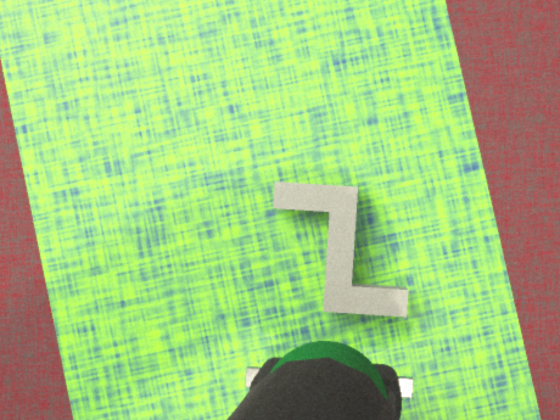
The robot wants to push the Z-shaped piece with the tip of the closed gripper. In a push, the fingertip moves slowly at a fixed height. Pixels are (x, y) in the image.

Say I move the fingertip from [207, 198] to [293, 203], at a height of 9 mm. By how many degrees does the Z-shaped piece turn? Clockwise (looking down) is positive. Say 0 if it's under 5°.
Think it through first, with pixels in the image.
In the image, it goes mostly right.
The center of mass is at [341, 248].
The push's line passes above the center of mass.
Pushing right, above the center of mass, turns it clockwise.
Answer: 10
